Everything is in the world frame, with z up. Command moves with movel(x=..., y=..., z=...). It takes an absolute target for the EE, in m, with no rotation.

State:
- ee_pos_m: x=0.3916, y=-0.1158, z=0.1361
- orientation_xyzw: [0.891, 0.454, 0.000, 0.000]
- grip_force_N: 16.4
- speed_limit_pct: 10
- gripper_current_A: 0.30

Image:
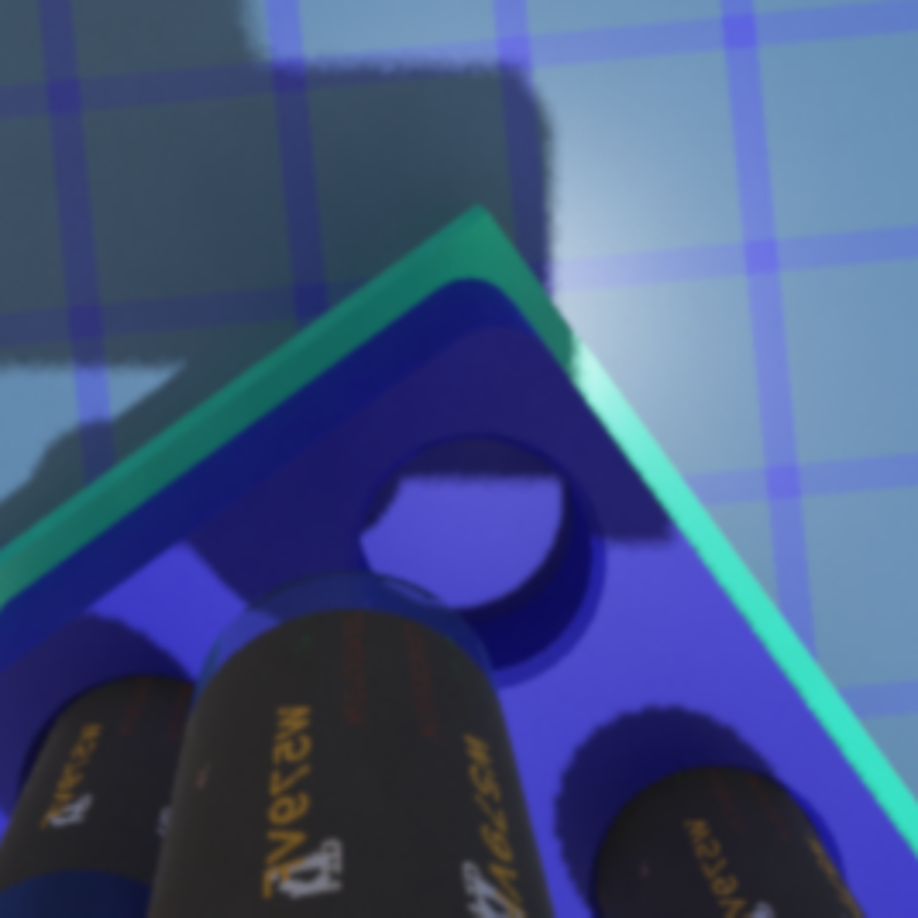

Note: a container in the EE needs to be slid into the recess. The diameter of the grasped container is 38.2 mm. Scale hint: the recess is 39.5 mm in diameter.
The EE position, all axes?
x=0.3916, y=-0.1158, z=0.1361

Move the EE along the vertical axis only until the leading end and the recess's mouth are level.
movel(x=0.3916, y=-0.1158, z=0.1055)
